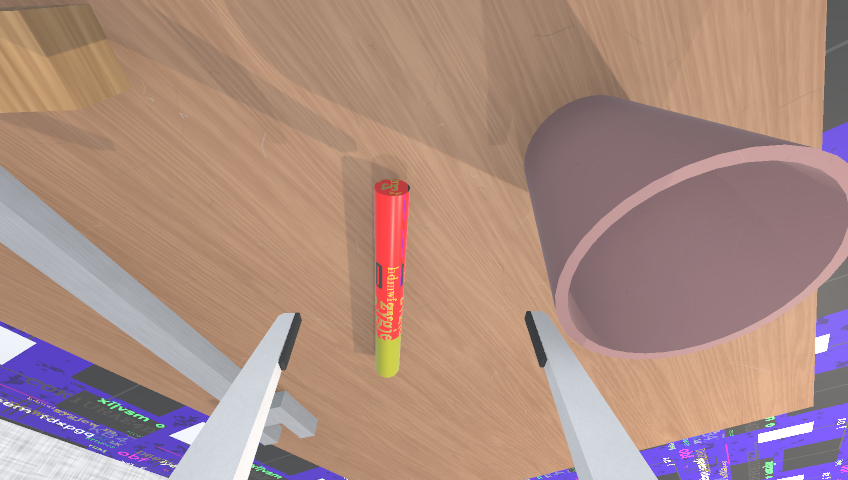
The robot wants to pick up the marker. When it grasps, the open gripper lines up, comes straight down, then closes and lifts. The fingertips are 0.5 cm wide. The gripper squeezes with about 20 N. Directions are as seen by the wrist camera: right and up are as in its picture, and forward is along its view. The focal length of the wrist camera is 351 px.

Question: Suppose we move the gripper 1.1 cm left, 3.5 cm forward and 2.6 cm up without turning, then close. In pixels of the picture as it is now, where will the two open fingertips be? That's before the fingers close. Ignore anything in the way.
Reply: [304, 244] and [481, 244]

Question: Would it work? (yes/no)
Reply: no

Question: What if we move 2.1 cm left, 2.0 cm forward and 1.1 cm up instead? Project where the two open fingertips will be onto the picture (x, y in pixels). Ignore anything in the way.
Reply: [268, 280] and [463, 279]

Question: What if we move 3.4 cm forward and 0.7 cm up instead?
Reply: [326, 285] and [504, 284]
